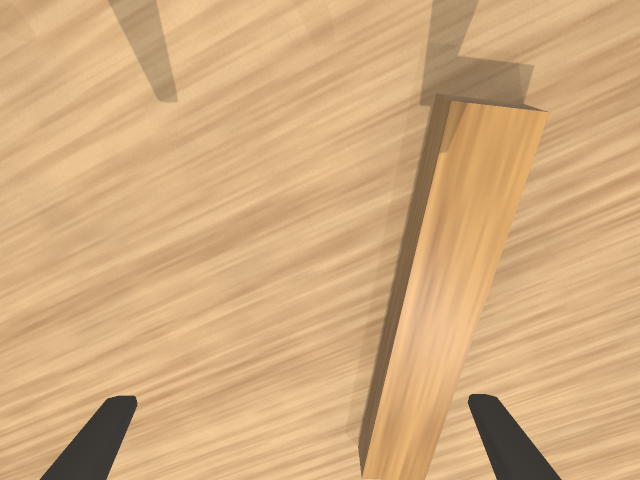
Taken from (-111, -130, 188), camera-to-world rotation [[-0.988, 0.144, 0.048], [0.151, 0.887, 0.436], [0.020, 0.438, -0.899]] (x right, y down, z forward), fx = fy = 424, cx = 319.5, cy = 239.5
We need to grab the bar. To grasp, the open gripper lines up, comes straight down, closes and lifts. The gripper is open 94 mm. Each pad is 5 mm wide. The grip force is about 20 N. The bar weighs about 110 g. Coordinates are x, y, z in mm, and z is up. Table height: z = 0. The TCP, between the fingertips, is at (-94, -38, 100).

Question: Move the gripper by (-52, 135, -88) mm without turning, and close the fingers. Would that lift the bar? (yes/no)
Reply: yes

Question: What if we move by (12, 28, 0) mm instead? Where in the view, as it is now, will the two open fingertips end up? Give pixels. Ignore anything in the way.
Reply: (129, 471) and (429, 468)

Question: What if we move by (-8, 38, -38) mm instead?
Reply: (223, 393) and (456, 392)
